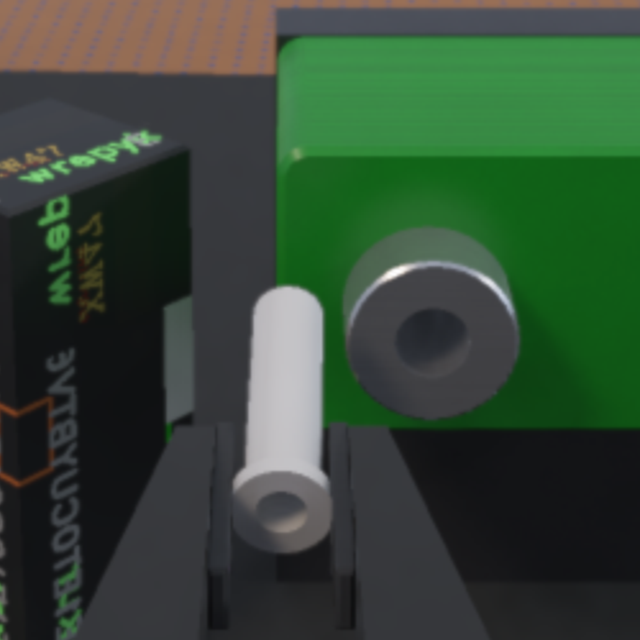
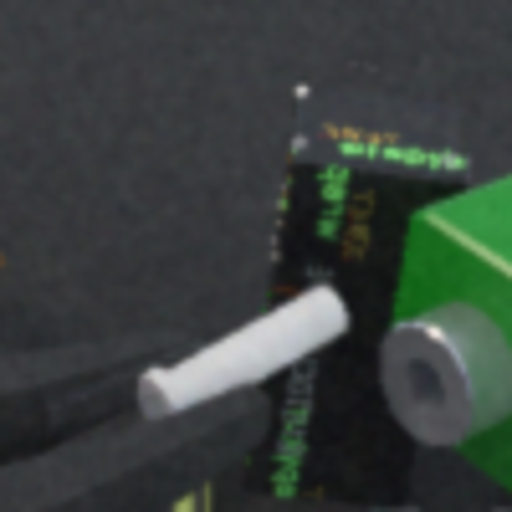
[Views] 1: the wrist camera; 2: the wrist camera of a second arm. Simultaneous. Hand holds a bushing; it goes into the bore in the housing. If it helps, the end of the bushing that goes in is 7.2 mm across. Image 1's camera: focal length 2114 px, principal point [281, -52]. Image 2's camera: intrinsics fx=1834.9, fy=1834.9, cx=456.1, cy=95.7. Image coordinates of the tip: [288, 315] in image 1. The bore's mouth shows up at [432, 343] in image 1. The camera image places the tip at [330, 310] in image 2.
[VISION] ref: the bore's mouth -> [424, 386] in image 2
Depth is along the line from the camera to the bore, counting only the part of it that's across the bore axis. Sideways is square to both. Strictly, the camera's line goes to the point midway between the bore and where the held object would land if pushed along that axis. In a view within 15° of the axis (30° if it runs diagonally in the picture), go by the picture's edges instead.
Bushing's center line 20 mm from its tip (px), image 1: [283, 438]
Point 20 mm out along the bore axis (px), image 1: [446, 434]
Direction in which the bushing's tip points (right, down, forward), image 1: [0.02, -0.44, 0.90]
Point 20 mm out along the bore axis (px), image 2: [321, 434]
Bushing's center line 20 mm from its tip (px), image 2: [219, 372]
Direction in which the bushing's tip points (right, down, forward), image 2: [0.72, -0.36, 0.59]
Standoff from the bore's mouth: 5.2 mm
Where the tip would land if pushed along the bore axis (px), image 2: [356, 299]
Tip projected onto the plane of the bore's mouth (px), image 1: [288, 293]
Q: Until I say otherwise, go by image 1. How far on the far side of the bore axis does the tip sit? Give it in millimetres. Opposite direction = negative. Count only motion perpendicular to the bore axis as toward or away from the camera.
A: -7.1
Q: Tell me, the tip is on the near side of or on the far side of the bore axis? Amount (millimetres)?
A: 7.1 mm to the near side
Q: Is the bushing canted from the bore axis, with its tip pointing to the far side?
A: No
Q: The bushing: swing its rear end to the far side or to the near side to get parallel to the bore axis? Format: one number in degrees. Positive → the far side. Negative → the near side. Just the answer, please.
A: -10
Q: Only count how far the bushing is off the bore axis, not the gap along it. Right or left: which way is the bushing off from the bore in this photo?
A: It's off to the left.
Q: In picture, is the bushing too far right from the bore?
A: No
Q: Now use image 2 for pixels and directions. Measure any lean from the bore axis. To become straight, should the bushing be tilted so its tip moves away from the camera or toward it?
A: It should be tilted so its tip moves away from the camera.
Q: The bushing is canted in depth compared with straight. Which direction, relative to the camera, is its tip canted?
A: Toward the camera
